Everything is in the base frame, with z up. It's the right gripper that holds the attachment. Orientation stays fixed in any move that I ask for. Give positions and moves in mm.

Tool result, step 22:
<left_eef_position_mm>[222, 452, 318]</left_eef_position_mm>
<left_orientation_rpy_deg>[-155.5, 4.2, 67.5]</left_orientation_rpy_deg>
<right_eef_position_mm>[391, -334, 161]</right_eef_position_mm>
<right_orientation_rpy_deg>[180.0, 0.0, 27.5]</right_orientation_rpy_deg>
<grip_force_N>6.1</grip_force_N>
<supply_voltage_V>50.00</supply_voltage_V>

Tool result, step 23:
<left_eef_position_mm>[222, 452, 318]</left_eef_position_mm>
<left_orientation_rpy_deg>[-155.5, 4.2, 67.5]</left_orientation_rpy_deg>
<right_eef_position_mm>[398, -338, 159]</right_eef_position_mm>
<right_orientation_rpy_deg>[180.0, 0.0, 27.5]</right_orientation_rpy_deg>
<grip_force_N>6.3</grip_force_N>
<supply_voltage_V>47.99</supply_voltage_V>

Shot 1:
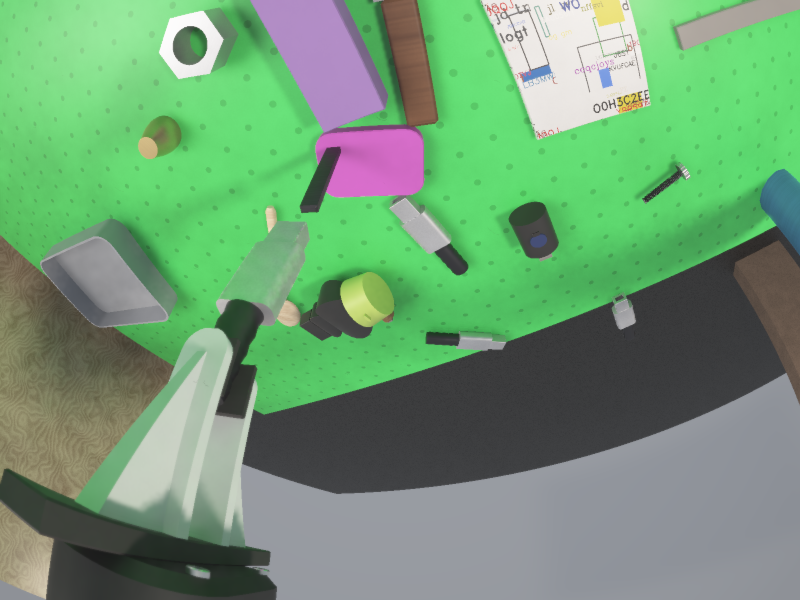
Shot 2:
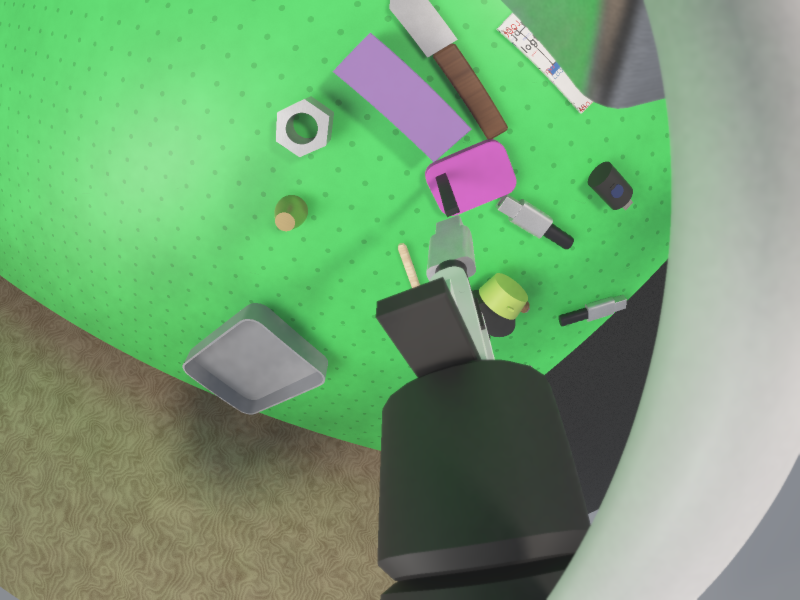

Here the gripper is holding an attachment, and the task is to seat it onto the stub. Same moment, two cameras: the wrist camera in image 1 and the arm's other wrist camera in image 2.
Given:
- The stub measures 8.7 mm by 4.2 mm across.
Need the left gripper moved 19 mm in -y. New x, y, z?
[222, 433, 318]

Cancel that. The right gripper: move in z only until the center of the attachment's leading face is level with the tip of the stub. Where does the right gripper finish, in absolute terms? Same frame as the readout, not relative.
[398, -338, 144]

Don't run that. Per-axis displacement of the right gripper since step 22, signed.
[7, -4, -2]

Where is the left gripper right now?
[222, 452, 318]
